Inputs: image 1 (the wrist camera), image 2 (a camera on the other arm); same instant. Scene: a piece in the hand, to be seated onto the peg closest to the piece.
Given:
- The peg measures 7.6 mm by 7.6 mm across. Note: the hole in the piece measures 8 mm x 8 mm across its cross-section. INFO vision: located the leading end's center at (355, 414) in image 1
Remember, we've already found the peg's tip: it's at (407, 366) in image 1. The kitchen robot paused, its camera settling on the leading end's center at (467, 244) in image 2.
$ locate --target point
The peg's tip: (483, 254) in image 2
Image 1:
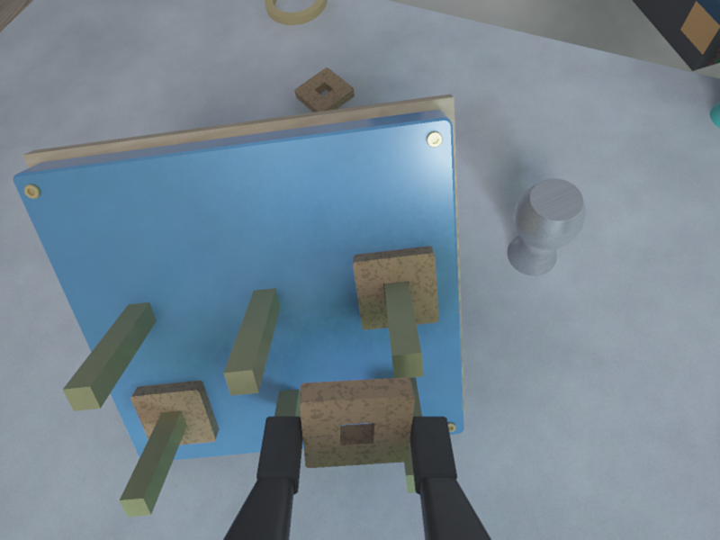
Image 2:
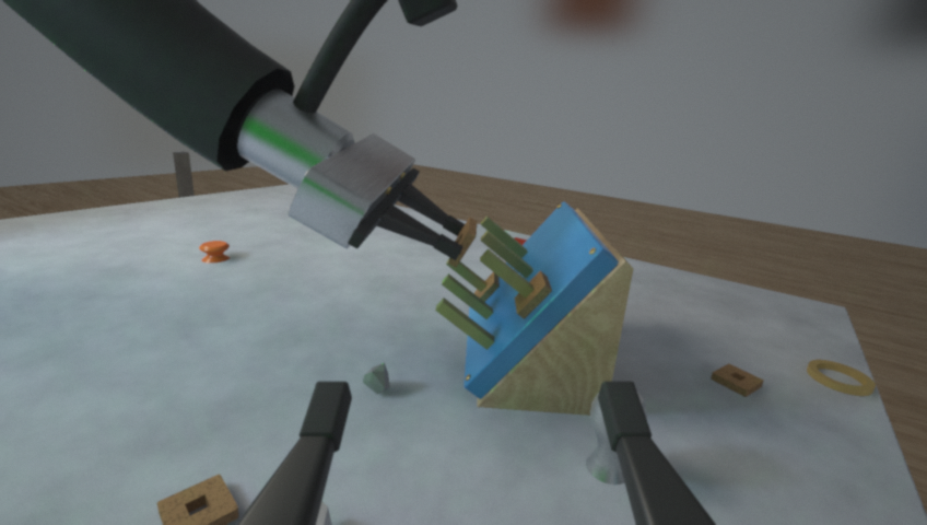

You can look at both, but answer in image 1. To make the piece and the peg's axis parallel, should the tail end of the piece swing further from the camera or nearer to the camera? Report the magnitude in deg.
10° nearer

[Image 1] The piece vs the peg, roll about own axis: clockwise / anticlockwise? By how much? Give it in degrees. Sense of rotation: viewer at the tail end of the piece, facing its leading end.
7° clockwise

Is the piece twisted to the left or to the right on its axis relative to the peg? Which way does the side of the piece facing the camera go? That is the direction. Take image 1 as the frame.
right

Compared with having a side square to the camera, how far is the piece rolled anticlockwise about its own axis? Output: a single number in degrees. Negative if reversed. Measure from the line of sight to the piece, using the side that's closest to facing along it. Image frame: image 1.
-4

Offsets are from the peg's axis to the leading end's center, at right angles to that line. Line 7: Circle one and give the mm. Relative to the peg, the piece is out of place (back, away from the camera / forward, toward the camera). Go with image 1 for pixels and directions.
Back, away from the camera, 6 mm
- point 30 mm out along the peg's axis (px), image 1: (421, 458)
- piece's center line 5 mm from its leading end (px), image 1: (357, 431)
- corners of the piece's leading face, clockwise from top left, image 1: (299, 382), (411, 376), (403, 442), (305, 448)
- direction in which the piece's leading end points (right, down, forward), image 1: [-0.08, -0.60, 0.79]
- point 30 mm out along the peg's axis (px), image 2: (446, 223)
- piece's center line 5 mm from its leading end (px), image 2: (460, 240)
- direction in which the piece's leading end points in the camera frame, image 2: [0.86, 0.47, 0.19]
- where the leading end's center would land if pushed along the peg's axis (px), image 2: (478, 253)
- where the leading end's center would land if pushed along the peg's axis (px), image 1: (355, 387)

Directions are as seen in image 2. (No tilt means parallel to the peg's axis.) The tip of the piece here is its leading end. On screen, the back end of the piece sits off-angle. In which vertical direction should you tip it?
Up

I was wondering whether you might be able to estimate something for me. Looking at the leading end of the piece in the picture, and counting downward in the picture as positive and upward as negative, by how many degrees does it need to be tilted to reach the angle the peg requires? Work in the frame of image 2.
+11°
